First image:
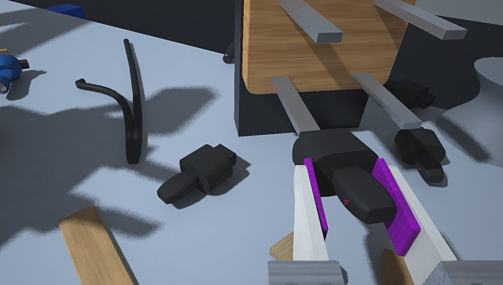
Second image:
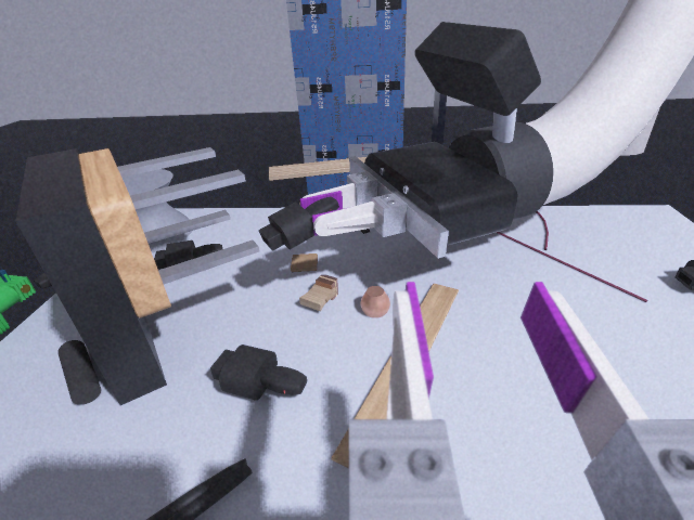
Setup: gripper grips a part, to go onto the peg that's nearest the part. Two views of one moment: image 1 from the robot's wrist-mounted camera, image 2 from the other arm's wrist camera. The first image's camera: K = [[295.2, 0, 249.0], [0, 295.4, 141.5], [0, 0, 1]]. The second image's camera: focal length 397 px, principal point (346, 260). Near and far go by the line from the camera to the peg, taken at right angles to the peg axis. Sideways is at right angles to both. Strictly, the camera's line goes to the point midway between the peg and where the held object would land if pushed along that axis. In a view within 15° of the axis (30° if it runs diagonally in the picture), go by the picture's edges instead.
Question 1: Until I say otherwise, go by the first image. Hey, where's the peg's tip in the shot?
(309, 133)
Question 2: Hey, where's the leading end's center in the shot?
(314, 139)
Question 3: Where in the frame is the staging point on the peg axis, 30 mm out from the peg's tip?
(334, 177)
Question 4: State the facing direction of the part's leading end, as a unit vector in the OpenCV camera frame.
[-0.18, -0.44, 0.88]
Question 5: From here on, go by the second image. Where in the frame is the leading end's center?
(265, 240)
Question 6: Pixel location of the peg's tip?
(256, 245)
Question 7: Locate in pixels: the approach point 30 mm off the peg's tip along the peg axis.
(298, 231)
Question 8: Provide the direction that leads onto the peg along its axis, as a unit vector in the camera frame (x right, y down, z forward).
[-0.84, 0.33, -0.43]
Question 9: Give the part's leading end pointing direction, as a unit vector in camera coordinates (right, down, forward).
[-0.81, 0.50, -0.30]
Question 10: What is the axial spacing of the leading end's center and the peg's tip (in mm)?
6.4 mm
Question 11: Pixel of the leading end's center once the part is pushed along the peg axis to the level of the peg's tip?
(255, 243)
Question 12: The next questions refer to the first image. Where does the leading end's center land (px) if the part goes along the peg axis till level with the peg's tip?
(309, 131)
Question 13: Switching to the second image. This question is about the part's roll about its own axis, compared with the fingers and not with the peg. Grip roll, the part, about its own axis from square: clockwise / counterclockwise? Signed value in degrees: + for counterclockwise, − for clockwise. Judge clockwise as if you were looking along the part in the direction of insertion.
2
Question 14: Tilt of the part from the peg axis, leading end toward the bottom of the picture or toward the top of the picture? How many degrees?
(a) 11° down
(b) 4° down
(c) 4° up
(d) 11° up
a
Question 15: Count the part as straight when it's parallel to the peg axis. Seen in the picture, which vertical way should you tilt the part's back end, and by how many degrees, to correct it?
Down, 11°
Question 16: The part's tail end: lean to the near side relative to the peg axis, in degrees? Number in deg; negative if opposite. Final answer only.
6
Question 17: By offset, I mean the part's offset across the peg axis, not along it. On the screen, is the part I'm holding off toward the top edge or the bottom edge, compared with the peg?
top
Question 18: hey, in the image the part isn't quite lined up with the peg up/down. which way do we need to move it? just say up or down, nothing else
down
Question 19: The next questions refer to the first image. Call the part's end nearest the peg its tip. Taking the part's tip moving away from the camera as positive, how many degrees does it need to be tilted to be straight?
-11°
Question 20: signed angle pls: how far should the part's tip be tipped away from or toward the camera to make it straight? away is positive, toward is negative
-11°
